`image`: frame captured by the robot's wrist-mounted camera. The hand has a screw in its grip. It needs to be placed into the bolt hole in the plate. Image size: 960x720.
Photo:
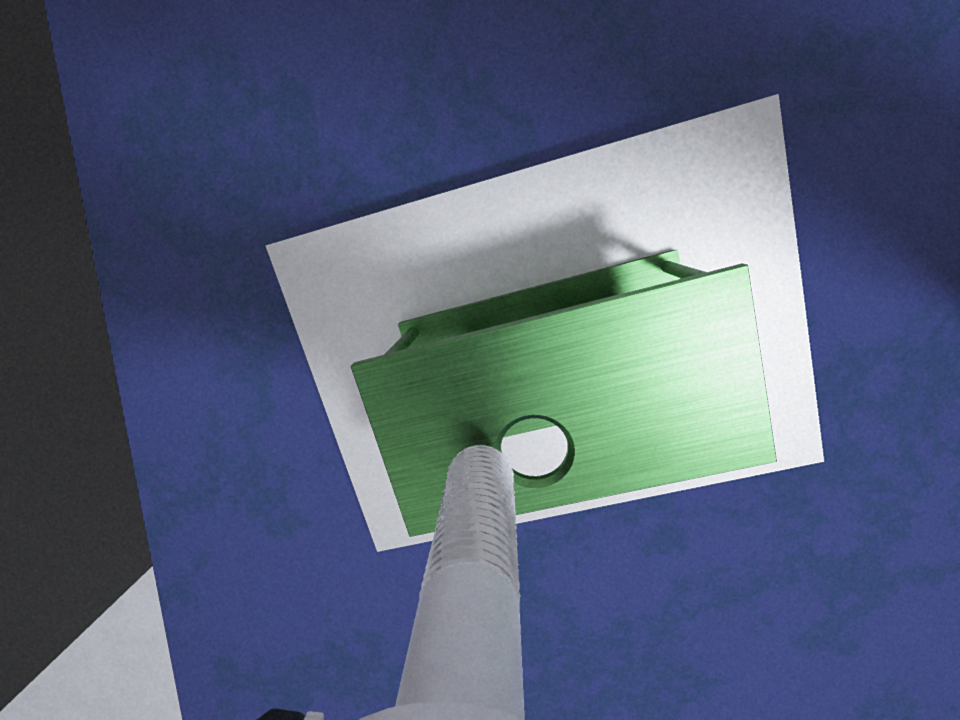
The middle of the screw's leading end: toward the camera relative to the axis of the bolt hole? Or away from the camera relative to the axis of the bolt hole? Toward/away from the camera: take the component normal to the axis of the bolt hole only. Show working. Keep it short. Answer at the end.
Tip at (480, 474), bolt hole at (534, 452)
Gap along the axis ≈ 12.5 mm
Pushed straight in, it lands at (483, 456)
Its miss has a component of 6.7 px away from the camera
Scale that way ≈ 2.87 px/mm
Offset = 6.7 / 2.87 = 2.3 mm
Answer: away

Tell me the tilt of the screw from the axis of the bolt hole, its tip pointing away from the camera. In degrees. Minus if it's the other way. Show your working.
If it were straight, the screw would be seen about 27° from end-on
It's seen about 26° from end-on
Its rear end leans 27 - 26 = 1° toward the camera, so its tip points away from the camera
Answer: 1

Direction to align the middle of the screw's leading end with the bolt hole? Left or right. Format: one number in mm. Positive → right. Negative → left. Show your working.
Tip at (480, 474), bolt hole at (534, 452)
Gap along the axis ≈ 12.5 mm
Pushed straight in, it lands at (483, 456)
Its miss has a component of 51.0 px left
Scale that way ≈ 3.13 px/mm
Offset = 51.0 / 3.13 = 16.3 mm
Answer: 16.3

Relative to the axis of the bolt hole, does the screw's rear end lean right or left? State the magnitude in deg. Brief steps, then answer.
Tip at (480, 474)
50 mm back along its center line: (471, 580)
If it were straight, that would be at (464, 586)
The difference has a component of 6.8 px right
At about 4.8 px/mm, that's 6.8 / 4.8 = 1.4 mm
Its rear end leans asin(1.4 / 50) = 2° that way, so its tip points left
Answer: right, 2 deg
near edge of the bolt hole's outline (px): (536, 420)
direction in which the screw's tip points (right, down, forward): [0.04, -0.24, 0.97]
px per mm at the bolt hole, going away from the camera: 2.9
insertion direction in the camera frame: [0.07, -0.27, 0.96]
